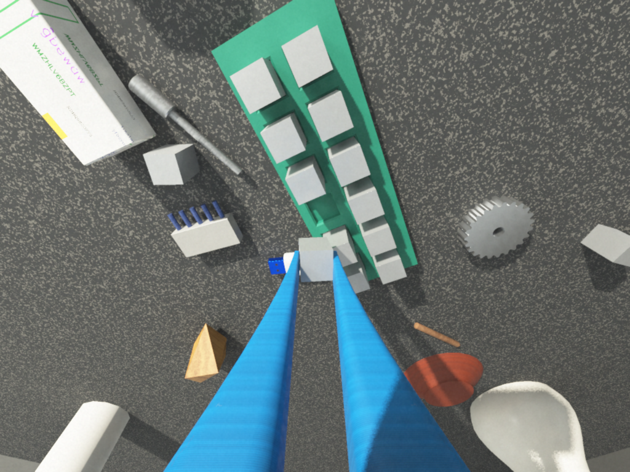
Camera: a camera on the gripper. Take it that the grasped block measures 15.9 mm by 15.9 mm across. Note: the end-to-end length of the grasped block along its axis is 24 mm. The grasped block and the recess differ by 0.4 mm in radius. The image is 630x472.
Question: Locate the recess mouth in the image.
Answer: [323, 209]

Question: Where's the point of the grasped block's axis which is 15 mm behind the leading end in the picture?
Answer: [315, 260]

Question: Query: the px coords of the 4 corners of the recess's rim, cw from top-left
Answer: [306, 203], [330, 193], [340, 215], [317, 225]

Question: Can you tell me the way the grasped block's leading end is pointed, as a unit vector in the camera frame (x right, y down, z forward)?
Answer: [-0.09, -0.26, 0.96]

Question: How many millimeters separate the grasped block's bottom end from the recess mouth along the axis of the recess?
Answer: 25.9 mm

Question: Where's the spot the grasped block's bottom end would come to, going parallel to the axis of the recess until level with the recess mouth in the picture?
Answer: [313, 228]

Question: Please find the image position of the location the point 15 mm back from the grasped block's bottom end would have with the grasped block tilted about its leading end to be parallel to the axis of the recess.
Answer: [312, 267]

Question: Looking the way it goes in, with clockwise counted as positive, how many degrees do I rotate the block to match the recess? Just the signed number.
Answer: -24

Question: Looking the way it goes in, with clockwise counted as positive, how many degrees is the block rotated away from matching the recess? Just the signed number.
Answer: +24

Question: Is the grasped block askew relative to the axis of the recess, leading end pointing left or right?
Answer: left

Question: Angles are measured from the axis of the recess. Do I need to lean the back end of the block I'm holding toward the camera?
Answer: No.

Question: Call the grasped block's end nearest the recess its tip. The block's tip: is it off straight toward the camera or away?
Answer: Away, by 16°.

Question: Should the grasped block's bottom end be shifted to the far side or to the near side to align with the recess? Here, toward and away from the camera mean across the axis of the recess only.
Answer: near side

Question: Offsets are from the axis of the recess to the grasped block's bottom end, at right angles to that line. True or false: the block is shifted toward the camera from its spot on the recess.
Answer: False

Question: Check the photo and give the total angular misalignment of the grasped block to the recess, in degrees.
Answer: 17
